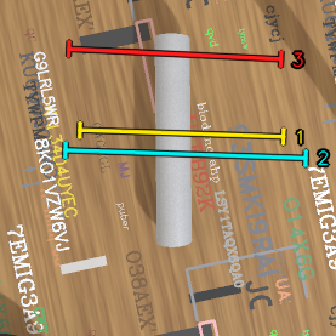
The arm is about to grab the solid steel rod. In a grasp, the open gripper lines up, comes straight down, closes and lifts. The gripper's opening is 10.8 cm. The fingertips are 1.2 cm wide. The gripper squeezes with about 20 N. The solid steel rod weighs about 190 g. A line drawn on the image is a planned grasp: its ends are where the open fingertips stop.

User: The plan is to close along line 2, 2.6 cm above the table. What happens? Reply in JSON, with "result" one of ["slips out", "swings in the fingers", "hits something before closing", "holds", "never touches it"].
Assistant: {"result": "never touches it"}
